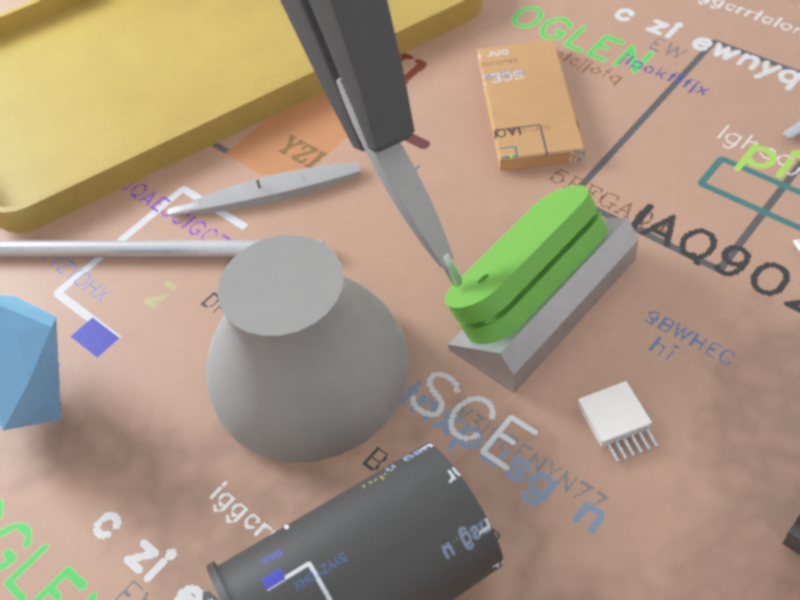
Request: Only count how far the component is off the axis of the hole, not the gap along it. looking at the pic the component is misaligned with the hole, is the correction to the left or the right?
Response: to the right

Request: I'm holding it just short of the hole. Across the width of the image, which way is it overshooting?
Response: To the left.

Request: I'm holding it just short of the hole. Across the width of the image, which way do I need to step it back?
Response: To the right.

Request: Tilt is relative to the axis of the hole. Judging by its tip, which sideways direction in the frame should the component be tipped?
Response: Right

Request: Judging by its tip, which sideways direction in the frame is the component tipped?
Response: Left

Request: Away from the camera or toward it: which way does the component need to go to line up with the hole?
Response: toward
